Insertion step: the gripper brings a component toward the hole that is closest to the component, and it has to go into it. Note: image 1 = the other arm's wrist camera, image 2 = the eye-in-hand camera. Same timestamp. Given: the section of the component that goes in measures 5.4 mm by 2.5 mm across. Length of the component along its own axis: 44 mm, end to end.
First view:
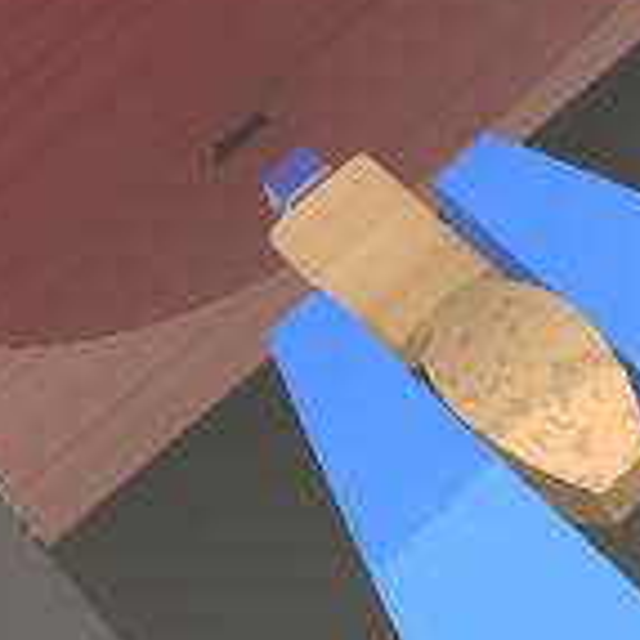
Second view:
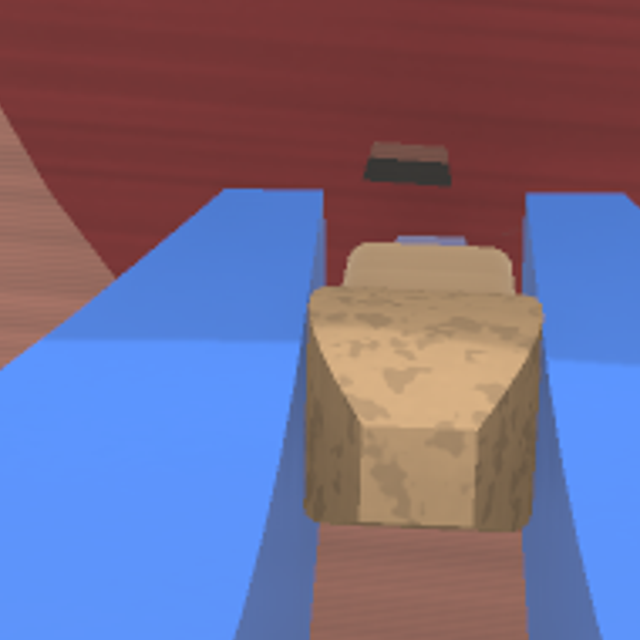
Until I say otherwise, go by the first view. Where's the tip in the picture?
(287, 171)
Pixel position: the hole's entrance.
(239, 136)
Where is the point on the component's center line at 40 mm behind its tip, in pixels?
(601, 456)
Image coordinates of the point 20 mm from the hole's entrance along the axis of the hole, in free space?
(411, 312)
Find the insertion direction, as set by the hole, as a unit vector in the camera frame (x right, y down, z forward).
[-0.68, -0.70, 0.21]
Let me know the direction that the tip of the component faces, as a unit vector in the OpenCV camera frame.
[-0.61, -0.59, 0.53]
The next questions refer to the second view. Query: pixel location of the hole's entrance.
(408, 164)
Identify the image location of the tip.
(430, 254)
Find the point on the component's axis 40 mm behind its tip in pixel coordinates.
(419, 449)
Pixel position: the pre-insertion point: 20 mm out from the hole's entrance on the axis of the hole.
(400, 341)
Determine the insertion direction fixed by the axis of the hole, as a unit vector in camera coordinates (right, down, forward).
[0.01, -0.54, 0.84]
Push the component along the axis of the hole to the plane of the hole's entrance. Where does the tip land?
(431, 234)
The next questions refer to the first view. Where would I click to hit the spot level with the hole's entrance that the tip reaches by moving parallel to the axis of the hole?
(267, 150)
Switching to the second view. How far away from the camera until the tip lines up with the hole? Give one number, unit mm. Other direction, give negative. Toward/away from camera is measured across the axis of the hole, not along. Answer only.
-5
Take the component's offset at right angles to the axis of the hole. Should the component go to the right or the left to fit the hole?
It should go to the left.
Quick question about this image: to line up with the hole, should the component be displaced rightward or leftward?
It should be displaced leftward.
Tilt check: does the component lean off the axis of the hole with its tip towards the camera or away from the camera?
Away
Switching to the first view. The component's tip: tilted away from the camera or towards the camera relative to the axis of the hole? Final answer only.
Away
